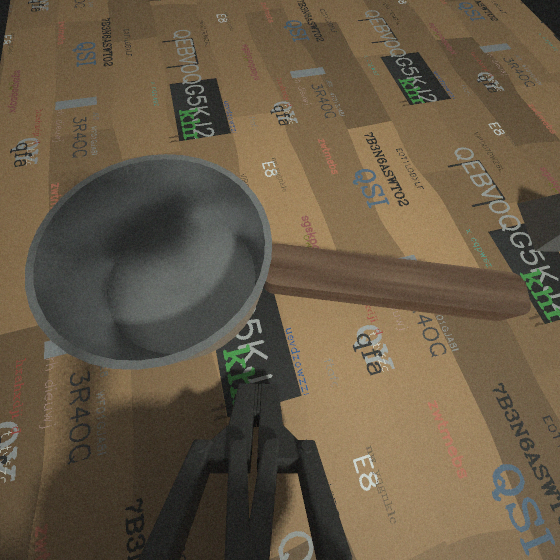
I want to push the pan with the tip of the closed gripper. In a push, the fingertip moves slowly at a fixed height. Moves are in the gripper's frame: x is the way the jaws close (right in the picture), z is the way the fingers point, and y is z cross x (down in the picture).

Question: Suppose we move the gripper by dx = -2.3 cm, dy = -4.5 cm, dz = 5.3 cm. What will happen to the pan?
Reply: It slides, and turns counterclockwise by about 15° (seen from above).
